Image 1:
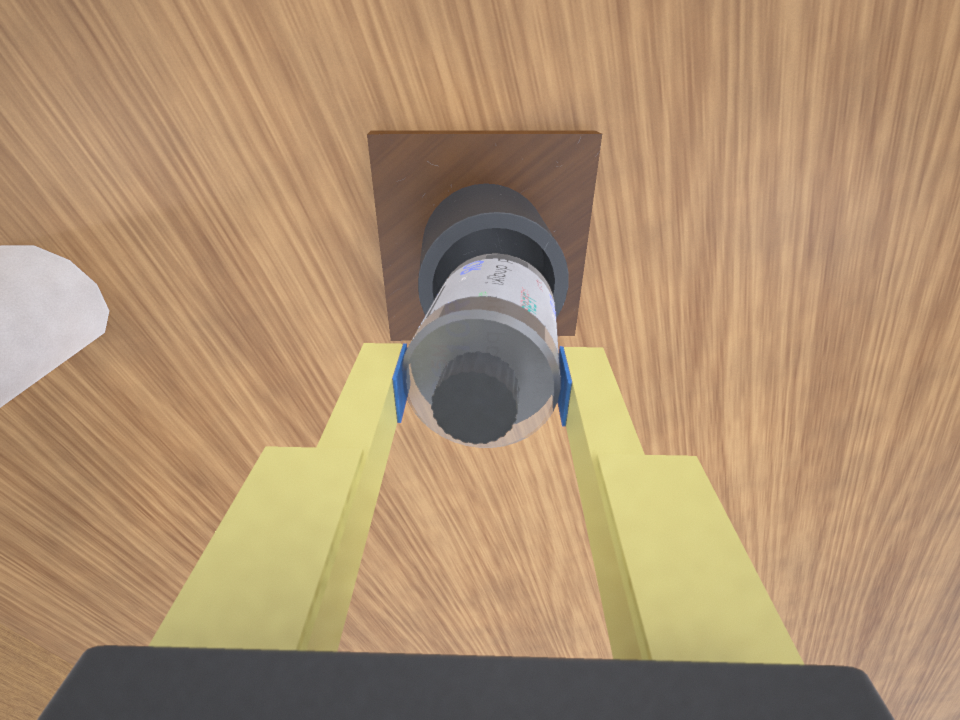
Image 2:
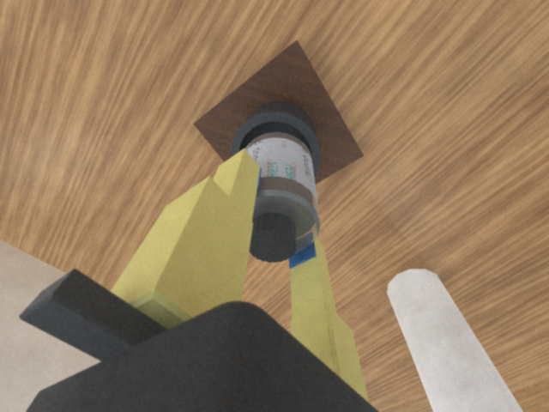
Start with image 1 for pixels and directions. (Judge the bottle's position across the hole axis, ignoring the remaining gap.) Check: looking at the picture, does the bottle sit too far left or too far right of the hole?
Too far left
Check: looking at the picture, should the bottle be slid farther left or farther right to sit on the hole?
Farther right
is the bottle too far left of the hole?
yes
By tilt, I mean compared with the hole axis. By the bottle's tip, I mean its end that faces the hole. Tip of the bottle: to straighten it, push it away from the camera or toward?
Toward
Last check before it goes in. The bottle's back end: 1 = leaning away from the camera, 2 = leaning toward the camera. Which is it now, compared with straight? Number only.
2
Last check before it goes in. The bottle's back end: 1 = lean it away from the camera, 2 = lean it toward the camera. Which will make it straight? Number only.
1
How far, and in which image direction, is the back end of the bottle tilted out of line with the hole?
9° to the left
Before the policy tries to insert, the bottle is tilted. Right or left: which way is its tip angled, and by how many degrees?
Right, 9 degrees
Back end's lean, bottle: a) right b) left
b
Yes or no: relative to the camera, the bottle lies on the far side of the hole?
Yes
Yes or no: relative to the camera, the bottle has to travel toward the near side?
Yes
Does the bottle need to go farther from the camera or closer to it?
Closer to the camera, by 2.9 mm.
